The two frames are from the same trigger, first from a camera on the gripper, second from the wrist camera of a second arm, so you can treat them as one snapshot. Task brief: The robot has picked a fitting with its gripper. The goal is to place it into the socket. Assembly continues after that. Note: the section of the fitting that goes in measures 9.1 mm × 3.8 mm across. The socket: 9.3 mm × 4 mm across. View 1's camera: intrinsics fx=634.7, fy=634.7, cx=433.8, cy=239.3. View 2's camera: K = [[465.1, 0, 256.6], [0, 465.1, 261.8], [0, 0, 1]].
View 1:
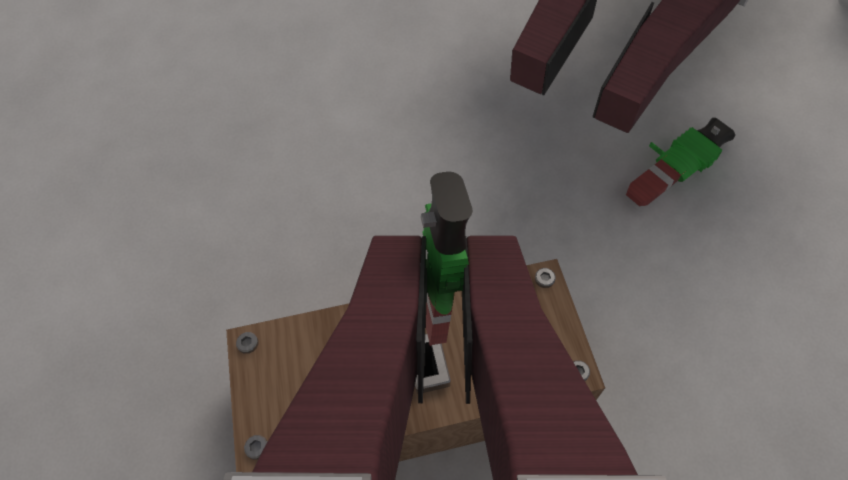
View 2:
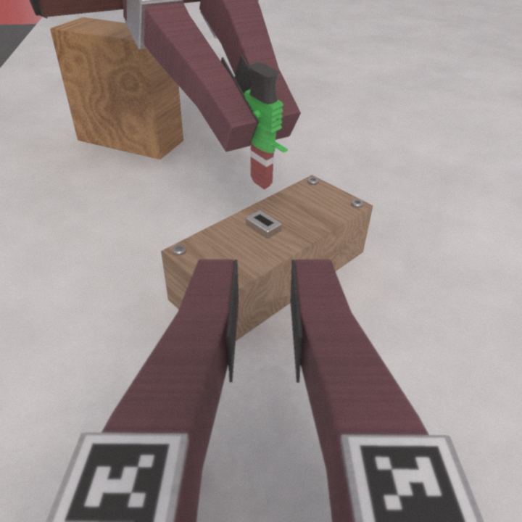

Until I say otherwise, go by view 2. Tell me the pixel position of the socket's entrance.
(263, 220)
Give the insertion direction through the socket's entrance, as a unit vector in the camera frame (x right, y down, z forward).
[-0.02, 0.76, 0.65]
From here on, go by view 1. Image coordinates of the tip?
(433, 332)
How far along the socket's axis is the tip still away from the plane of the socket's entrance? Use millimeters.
18 mm
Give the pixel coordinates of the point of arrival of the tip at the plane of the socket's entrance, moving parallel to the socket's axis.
(434, 359)
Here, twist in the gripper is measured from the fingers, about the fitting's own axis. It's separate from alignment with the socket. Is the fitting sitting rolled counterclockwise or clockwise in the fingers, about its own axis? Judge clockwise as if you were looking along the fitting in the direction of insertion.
counterclockwise
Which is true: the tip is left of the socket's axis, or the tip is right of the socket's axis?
right
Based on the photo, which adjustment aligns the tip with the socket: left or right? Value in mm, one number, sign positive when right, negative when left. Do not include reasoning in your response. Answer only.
-2
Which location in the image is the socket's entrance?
(427, 359)
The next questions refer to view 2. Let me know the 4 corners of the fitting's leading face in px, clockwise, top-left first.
(253, 182), (258, 179), (268, 186), (264, 189)
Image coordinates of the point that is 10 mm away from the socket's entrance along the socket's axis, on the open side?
(264, 200)
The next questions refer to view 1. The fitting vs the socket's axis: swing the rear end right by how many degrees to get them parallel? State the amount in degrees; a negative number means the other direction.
-5
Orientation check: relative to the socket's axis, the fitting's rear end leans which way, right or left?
right
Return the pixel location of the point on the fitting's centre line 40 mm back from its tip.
(446, 227)
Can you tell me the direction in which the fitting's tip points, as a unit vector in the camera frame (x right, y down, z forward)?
[-0.06, 0.60, 0.80]
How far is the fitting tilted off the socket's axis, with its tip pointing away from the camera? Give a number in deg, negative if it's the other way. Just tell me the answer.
-7
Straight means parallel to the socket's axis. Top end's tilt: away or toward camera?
away
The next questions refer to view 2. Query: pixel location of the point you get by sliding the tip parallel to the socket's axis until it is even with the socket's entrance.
(260, 221)
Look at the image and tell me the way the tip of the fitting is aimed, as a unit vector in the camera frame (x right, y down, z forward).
[-0.01, 0.66, 0.75]
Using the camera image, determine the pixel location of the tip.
(261, 184)
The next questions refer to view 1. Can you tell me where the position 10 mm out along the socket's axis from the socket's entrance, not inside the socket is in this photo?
(426, 345)
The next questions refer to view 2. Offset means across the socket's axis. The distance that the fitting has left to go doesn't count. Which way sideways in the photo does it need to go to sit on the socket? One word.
right
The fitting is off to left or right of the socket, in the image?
Left
